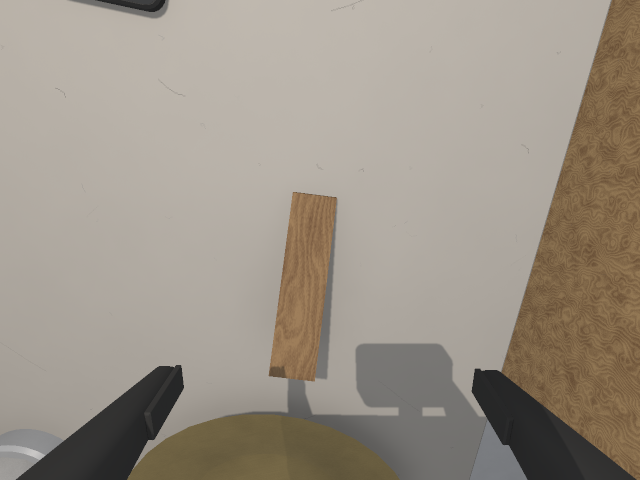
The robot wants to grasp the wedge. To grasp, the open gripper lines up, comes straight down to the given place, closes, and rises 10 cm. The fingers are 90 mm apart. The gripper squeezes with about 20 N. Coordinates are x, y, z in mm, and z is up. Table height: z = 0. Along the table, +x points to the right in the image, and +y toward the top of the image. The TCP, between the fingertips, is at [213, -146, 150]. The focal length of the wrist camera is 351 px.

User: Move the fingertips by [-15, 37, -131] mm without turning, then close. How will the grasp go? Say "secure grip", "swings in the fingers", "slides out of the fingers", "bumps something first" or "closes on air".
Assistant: closes on air

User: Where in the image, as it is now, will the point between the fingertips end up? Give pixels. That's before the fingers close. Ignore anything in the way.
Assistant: [303, 195]

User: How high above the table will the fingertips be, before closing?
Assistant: 19 mm
